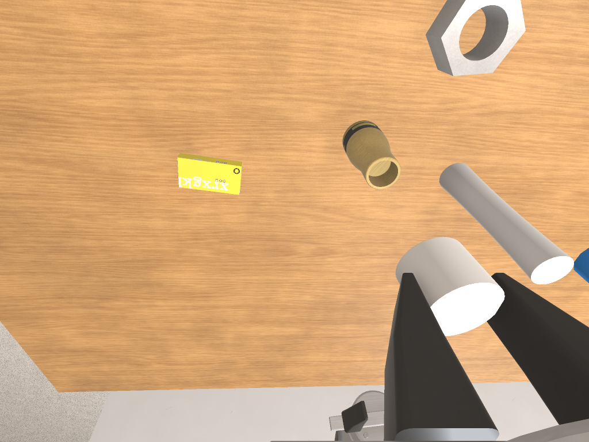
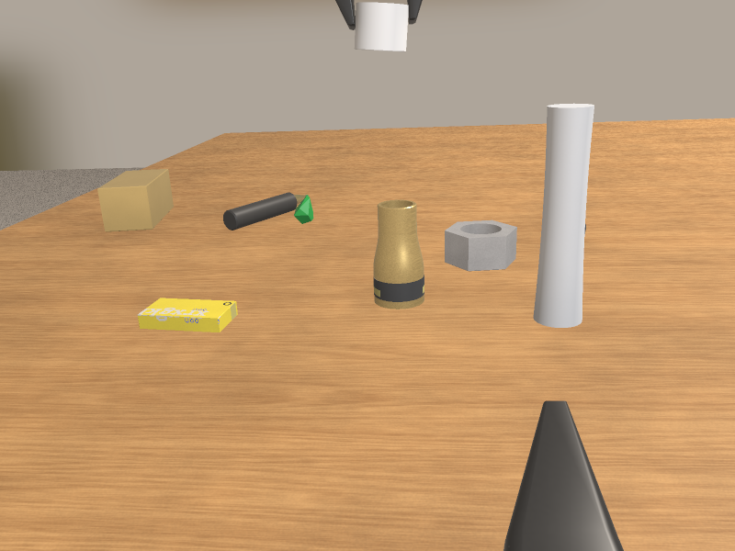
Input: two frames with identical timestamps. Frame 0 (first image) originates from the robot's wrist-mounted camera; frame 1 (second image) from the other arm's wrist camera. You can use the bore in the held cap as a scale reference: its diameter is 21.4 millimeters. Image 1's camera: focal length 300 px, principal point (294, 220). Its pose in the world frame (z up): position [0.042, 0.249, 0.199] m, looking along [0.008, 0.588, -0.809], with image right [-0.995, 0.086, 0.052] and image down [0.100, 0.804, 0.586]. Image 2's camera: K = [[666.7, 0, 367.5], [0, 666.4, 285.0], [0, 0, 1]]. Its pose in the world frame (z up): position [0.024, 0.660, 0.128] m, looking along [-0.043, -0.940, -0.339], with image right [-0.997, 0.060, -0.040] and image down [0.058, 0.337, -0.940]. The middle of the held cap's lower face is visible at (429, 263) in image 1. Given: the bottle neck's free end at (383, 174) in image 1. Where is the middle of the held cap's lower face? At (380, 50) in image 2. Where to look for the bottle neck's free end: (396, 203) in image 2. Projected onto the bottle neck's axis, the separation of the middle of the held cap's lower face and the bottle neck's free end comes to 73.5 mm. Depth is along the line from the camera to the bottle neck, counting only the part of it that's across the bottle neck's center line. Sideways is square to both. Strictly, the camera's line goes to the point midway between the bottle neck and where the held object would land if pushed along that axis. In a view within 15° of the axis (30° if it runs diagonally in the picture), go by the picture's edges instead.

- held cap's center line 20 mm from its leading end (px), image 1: (462, 310)
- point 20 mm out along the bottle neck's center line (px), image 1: (395, 192)
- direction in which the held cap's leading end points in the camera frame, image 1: [-0.14, -0.58, 0.80]
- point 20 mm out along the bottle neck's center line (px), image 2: (395, 164)
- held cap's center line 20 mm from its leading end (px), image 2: (382, 4)
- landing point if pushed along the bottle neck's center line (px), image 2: (385, 203)
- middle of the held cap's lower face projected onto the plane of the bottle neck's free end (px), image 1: (373, 169)
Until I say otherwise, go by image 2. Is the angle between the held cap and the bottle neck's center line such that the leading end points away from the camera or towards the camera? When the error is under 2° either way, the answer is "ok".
ok
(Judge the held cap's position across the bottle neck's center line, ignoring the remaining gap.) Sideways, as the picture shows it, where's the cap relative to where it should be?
Too far left
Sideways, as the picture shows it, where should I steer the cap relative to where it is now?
Further right
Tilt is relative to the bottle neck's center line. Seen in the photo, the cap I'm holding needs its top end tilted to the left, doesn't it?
Yes
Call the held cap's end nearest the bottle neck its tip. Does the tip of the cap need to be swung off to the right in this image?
Yes.
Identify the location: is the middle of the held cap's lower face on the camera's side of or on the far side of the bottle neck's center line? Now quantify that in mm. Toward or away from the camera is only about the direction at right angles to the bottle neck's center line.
far side, 3 mm
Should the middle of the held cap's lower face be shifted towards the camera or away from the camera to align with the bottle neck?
towards
